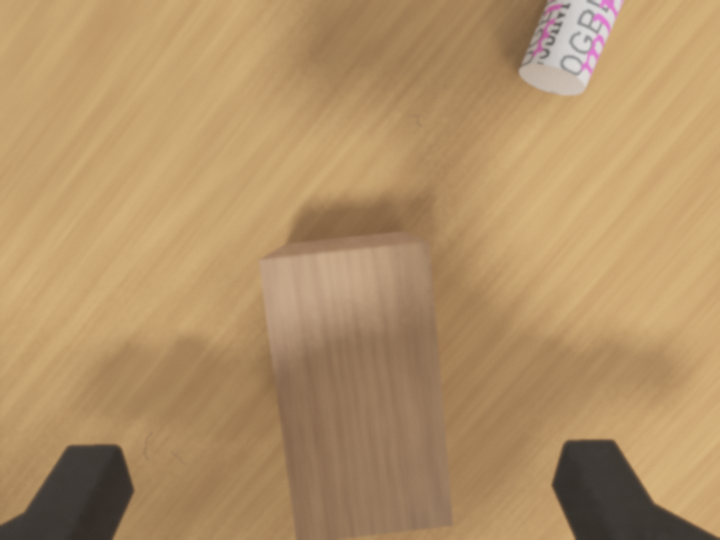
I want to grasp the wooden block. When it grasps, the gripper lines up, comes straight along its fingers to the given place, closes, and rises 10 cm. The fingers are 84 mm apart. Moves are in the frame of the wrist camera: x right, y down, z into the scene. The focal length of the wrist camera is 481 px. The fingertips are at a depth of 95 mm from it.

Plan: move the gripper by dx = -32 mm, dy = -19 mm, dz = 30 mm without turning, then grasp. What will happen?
A finger hits the wooden block on the way in.

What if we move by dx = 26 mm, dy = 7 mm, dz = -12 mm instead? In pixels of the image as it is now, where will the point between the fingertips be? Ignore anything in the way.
(491, 534)
